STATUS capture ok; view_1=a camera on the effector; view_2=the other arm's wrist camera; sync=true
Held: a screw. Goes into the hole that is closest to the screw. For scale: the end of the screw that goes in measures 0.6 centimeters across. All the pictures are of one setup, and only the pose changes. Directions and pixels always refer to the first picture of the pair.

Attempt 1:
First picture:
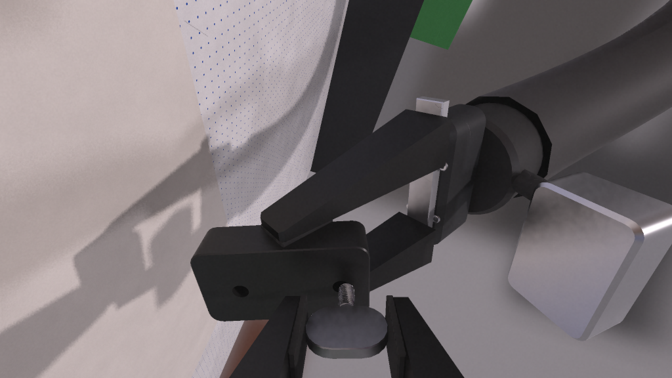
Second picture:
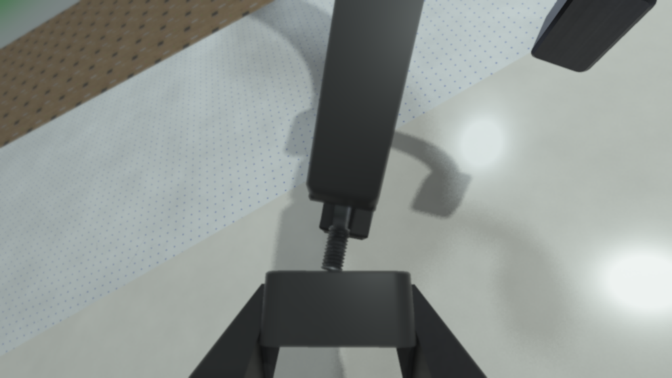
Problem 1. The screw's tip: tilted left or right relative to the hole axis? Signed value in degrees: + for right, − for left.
2
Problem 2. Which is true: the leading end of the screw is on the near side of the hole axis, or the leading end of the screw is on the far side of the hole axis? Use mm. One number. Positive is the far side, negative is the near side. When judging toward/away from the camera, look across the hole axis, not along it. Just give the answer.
0.8
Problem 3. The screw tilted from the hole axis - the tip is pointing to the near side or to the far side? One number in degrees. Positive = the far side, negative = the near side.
11
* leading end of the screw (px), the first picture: (346, 289)
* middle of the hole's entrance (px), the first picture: (340, 286)
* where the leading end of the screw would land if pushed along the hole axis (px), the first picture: (346, 288)

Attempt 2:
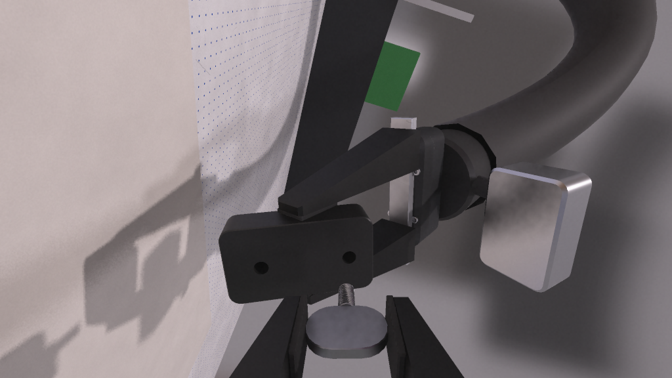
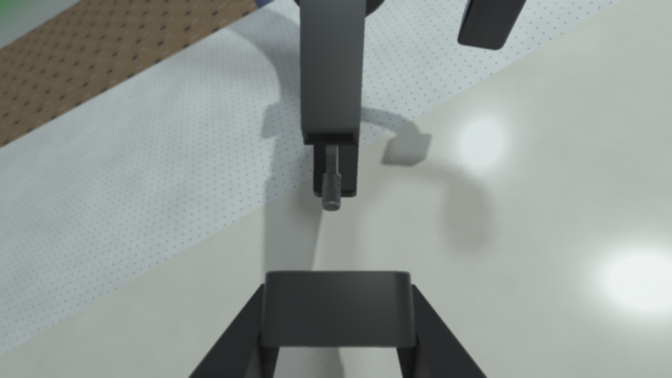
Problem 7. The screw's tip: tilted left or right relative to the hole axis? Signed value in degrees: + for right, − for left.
10
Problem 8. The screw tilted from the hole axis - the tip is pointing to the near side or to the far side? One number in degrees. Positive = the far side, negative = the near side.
3
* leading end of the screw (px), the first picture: (346, 289)
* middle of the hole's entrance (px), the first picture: (349, 257)
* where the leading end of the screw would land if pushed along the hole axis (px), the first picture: (338, 261)

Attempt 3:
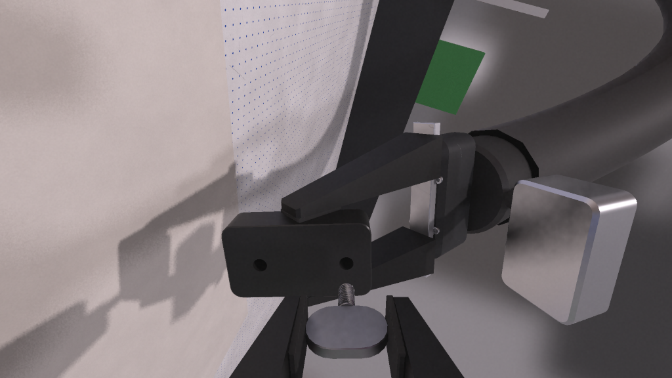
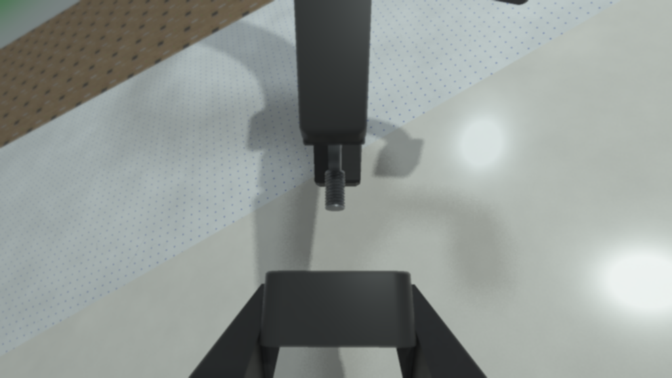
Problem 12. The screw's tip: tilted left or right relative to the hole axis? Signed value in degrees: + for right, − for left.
0
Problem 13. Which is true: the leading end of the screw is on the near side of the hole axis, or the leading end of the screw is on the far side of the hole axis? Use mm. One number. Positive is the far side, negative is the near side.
0.0
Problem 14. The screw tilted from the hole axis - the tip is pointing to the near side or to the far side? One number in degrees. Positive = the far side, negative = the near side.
0
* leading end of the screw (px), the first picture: (346, 289)
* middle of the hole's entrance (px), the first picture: (346, 263)
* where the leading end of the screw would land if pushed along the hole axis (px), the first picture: (346, 263)

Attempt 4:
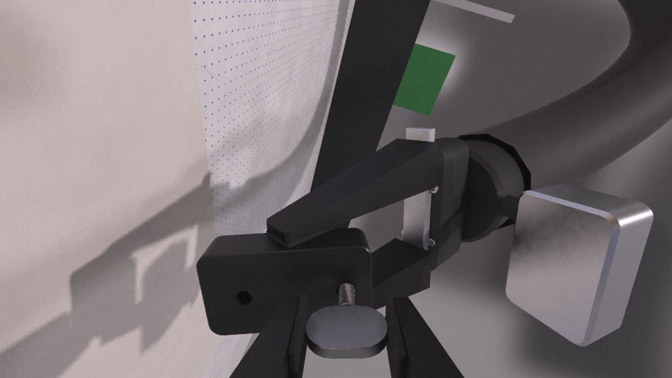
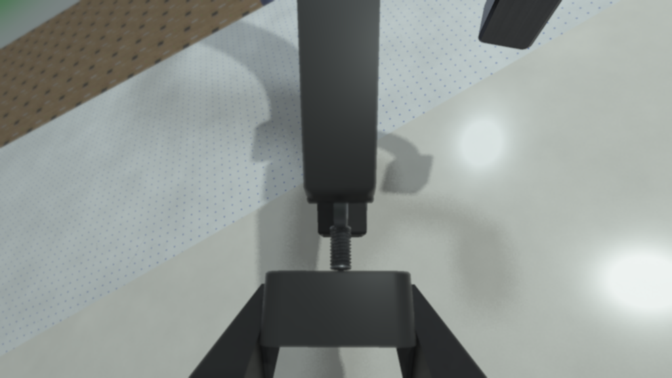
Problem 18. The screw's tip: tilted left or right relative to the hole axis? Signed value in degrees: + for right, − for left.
5
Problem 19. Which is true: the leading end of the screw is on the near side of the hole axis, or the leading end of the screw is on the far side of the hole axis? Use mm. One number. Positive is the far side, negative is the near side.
-1.6
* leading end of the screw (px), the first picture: (346, 289)
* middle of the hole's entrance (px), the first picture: (343, 291)
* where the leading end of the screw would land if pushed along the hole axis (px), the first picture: (346, 287)
